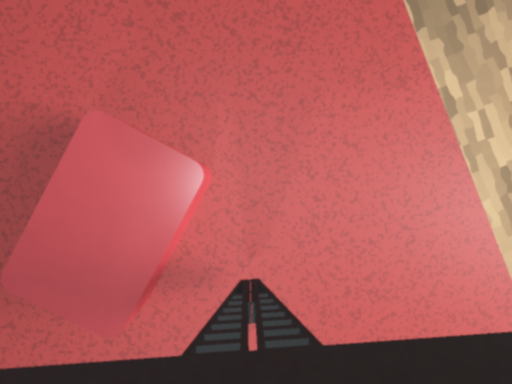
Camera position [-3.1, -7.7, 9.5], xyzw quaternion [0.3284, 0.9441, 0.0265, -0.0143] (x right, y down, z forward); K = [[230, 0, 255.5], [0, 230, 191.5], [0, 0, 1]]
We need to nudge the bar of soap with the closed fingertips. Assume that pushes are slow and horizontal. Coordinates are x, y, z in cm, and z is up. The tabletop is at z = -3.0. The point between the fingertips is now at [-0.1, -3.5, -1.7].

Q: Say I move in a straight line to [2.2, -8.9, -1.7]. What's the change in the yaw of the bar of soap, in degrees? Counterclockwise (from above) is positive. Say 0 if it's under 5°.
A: 0

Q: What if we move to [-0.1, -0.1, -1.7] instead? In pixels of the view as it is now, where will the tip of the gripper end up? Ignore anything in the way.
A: [291, 337]
